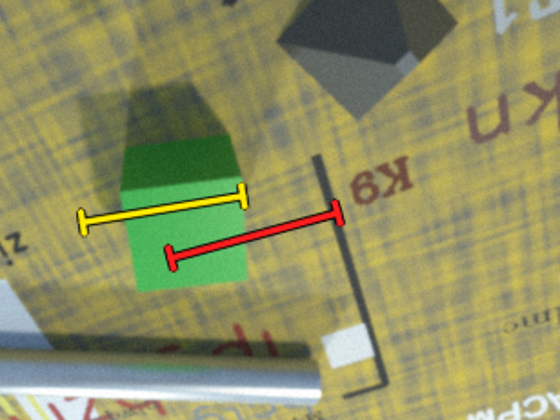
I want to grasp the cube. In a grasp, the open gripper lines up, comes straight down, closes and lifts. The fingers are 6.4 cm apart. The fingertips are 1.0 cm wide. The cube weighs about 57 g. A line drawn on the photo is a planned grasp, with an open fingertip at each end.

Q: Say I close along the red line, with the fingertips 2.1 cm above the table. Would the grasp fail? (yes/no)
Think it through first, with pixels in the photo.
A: Open fingertips: [170, 258] and [337, 213]
Way in: a finger hits the cube at [172, 287].
Answer: yes
